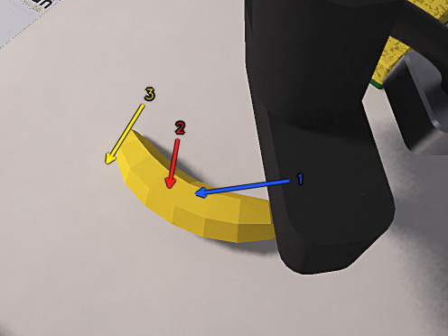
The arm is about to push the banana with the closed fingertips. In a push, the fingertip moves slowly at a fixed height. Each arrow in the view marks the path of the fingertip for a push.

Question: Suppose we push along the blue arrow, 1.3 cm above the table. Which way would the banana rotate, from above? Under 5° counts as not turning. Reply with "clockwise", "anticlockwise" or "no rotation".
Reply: clockwise
